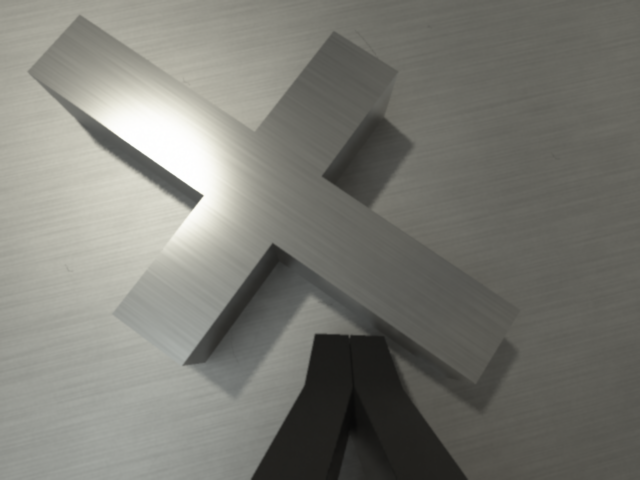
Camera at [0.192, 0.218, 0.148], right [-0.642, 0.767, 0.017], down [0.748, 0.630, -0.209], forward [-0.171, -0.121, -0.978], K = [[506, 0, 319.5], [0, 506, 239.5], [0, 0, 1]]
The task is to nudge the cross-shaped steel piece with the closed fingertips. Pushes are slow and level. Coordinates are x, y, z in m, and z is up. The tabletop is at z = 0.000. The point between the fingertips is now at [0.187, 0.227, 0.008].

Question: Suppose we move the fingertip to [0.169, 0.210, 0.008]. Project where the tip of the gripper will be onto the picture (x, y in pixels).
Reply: [342, 264]

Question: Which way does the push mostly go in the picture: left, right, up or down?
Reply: up

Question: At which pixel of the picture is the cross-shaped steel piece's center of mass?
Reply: [267, 201]

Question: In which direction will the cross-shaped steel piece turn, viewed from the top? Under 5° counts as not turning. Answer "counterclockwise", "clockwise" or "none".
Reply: counterclockwise
